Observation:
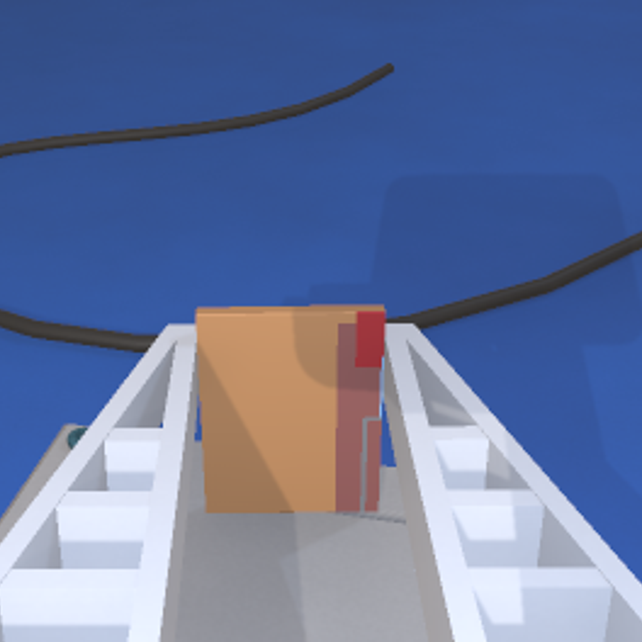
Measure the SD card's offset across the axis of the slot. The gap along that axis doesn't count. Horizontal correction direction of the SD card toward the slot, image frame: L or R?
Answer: R
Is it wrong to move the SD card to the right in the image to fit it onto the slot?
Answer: No
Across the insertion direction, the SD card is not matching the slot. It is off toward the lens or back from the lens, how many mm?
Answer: Toward the lens, 0.8 mm.
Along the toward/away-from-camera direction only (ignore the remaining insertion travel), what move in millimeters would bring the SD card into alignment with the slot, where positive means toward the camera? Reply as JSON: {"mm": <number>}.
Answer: {"mm": -0.8}
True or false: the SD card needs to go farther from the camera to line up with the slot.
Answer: True
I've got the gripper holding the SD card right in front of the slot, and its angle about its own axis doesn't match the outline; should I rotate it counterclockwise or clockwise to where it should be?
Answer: Rotate it 13° clockwise.
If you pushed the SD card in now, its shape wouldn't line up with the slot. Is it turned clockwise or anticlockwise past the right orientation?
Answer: It's turned anticlockwise past it.
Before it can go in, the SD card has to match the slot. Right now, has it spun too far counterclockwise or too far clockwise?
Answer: counterclockwise
